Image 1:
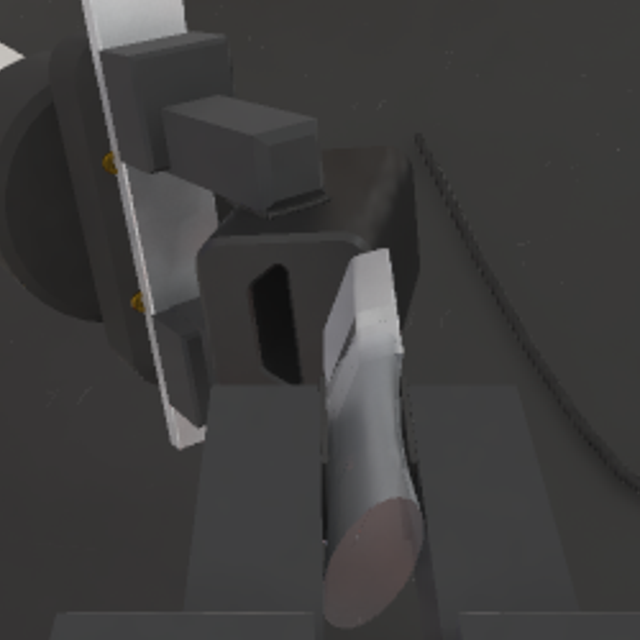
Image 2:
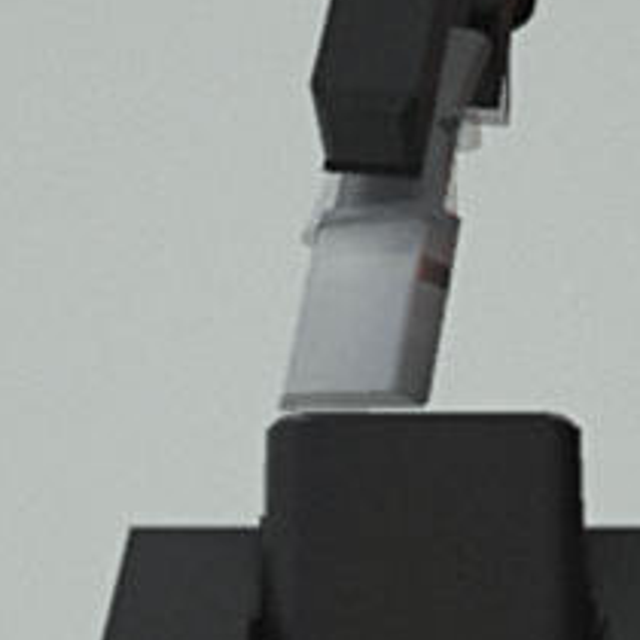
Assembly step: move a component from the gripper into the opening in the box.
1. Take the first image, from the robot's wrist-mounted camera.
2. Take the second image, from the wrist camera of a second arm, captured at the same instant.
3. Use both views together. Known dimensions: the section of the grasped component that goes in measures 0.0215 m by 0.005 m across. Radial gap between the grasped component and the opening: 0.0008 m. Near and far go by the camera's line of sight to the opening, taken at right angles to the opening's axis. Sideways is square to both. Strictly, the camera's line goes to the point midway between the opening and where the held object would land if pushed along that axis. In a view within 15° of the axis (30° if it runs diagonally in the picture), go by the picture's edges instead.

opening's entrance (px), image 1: x=274, y=329
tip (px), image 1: x=351, y=298
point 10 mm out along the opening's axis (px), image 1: x=260, y=355
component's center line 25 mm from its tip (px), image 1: x=358, y=397
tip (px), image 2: x=342, y=400
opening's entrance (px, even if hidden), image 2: x=423, y=437
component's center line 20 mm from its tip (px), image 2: x=370, y=265
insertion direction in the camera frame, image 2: [0.00, 0.98, -0.19]
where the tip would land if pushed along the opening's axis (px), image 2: x=342, y=466
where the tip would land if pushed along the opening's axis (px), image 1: x=360, y=278
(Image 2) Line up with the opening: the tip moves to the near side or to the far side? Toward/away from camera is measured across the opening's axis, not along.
near side
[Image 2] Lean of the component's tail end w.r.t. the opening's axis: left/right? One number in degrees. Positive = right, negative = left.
+10
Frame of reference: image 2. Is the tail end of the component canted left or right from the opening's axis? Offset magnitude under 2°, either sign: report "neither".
right
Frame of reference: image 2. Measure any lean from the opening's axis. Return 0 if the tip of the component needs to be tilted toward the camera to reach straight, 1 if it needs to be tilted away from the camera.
1
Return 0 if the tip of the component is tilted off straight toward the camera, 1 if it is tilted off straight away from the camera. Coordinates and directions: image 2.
0
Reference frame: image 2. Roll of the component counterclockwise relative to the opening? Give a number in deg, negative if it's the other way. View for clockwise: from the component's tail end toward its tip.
-25
